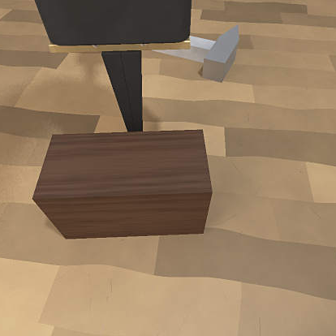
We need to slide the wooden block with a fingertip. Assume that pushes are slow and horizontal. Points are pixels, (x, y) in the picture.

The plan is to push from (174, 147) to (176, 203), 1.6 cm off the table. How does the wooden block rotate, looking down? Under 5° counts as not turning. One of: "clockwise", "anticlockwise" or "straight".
clockwise
